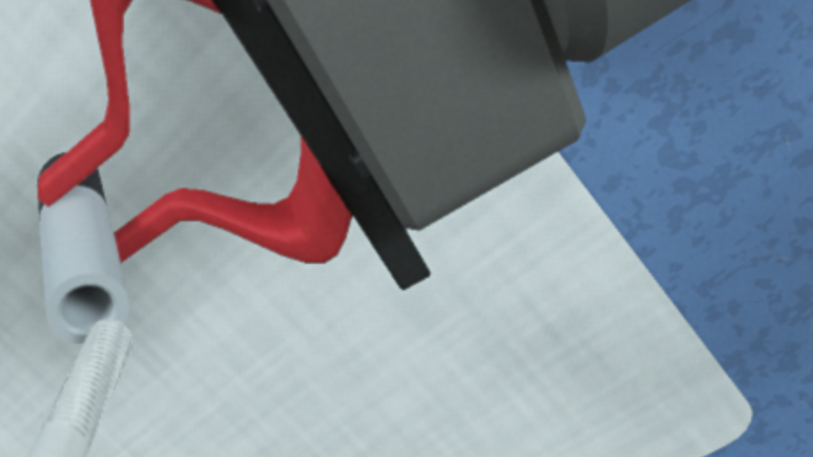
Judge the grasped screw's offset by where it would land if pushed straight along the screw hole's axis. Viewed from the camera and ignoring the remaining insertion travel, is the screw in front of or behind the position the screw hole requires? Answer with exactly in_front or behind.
behind

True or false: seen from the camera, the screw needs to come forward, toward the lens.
True

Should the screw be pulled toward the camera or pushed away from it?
pulled

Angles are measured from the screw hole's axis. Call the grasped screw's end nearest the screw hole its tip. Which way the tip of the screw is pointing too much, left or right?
It points too much to the right.

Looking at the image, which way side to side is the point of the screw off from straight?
Right

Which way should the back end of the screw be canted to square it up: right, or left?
It should be canted right.

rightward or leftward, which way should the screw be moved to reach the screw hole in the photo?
leftward
